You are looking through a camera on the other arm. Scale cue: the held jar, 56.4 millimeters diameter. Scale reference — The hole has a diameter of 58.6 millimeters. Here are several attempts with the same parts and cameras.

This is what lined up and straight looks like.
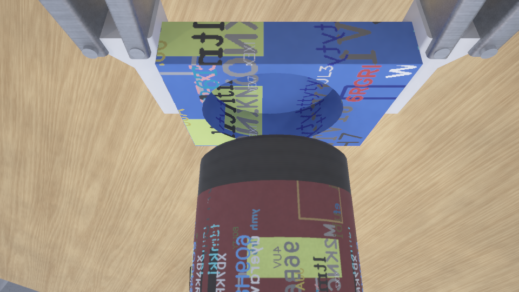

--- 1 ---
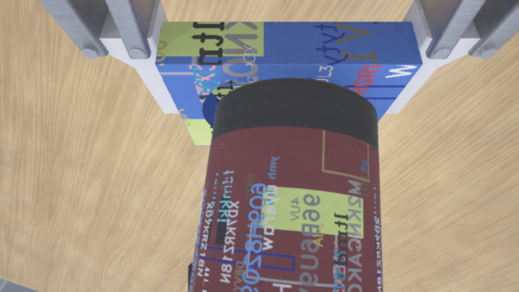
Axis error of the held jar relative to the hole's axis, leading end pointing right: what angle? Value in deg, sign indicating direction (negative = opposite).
6
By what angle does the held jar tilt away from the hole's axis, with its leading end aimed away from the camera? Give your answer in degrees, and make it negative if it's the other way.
-5
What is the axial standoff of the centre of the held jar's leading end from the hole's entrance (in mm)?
9.0 mm

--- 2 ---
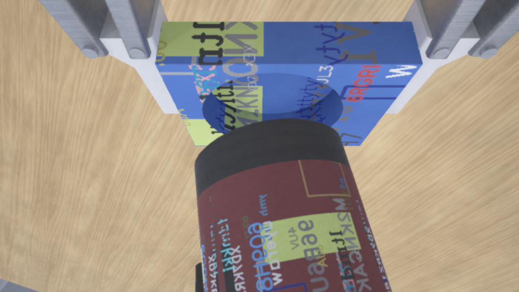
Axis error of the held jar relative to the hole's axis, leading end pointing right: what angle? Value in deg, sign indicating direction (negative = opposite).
-10
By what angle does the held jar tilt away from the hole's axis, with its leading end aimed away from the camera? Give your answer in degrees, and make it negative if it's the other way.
3
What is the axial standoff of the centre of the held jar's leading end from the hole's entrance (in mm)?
19.3 mm

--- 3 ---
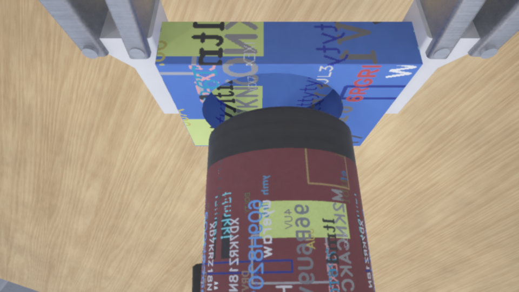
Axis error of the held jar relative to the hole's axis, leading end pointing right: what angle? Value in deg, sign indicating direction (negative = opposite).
-1
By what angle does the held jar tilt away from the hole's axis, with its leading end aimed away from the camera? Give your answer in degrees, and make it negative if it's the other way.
0
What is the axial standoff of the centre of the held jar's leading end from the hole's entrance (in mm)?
11.3 mm

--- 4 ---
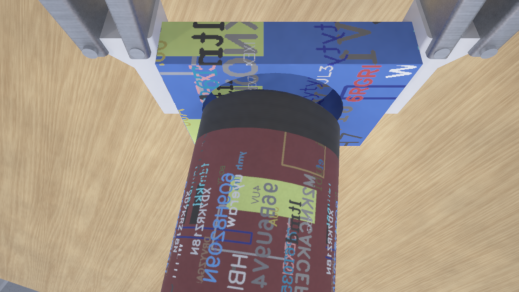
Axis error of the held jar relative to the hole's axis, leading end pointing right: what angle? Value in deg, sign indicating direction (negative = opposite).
8
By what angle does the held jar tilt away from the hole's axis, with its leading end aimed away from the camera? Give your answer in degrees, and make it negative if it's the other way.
0
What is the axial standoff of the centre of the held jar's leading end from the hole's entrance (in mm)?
4.6 mm

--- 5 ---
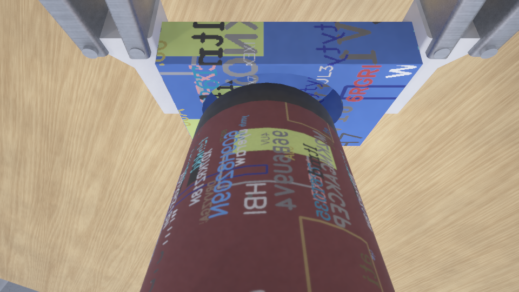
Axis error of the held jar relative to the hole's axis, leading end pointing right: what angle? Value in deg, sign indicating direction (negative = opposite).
0
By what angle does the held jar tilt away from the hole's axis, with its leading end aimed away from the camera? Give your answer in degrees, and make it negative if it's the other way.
31
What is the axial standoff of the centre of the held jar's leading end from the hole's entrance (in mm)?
14.2 mm

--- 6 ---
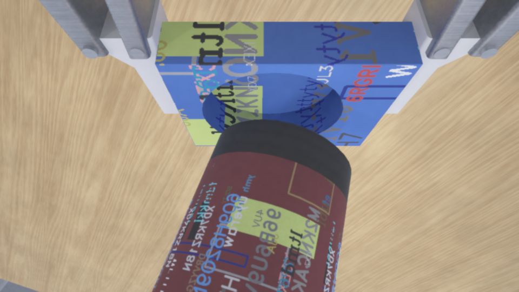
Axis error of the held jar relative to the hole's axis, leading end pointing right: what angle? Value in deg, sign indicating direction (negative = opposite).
16
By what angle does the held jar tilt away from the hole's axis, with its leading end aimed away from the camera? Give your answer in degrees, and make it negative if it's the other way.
10
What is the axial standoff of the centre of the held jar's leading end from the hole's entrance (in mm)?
17.1 mm

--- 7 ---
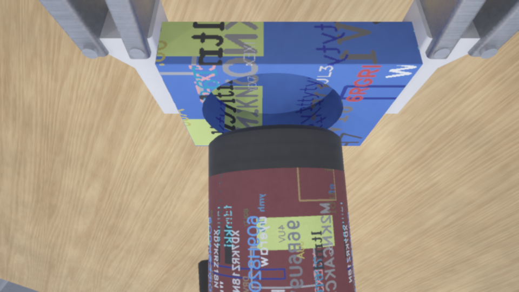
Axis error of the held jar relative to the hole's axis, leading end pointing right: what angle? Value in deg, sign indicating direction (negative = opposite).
-1
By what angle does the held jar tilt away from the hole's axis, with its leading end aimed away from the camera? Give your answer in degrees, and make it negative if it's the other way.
-11
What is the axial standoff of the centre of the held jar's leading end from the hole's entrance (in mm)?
8.7 mm
